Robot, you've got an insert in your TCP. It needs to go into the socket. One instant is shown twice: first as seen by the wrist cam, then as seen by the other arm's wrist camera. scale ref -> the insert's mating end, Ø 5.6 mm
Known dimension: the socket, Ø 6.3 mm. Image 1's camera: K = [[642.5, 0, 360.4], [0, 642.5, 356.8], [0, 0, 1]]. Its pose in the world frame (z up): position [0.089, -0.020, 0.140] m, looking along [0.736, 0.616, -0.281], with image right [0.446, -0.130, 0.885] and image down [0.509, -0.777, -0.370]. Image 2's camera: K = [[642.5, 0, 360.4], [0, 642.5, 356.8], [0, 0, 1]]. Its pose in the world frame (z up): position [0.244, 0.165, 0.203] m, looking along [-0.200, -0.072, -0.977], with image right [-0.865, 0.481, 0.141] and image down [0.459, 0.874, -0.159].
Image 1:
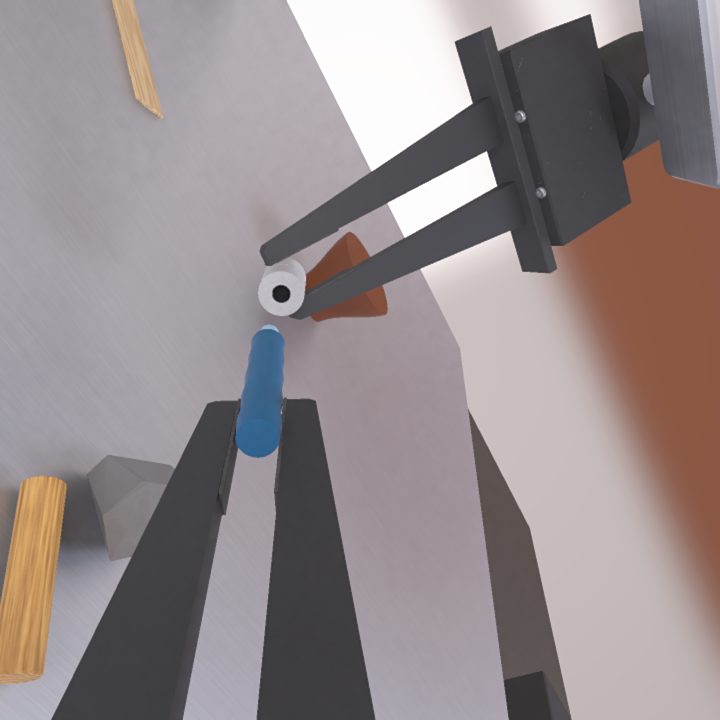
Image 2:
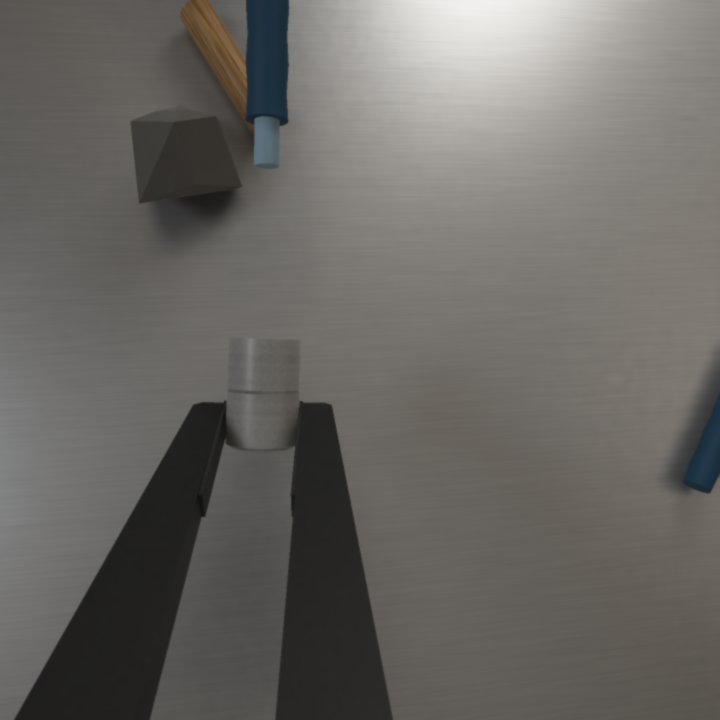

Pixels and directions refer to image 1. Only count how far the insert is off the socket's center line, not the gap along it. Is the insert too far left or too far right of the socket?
left
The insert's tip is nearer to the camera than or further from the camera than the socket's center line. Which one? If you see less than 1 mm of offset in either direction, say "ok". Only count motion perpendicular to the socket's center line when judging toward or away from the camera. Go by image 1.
further
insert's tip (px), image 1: (269, 333)
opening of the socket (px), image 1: (281, 293)
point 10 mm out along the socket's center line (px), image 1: (279, 301)
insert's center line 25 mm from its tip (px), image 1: (265, 364)
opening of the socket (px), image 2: (265, 339)
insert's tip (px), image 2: (266, 166)
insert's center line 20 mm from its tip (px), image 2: (267, 75)
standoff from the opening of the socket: 38.9 mm
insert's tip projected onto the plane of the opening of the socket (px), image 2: (261, 338)
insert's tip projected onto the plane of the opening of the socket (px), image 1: (278, 298)
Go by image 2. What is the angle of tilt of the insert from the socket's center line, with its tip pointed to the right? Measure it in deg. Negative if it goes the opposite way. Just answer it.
1
